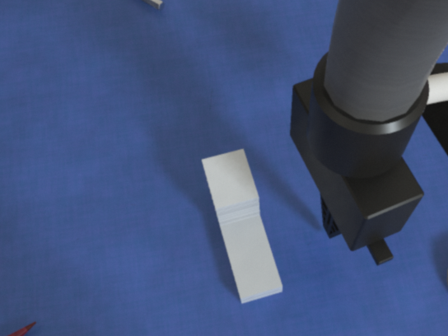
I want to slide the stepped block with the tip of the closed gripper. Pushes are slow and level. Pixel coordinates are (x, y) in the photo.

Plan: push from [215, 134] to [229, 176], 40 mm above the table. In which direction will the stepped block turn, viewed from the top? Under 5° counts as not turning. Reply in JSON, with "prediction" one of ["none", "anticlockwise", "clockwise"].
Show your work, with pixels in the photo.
In the photo, it goes mostly down.
The center of mass is at [238, 213]. Projected to the push's height, it's at [236, 202].
The push's line passes through the center of mass.
Pushing down, through the center of mass, slides it with almost no turn.
Answer: {"prediction": "none"}
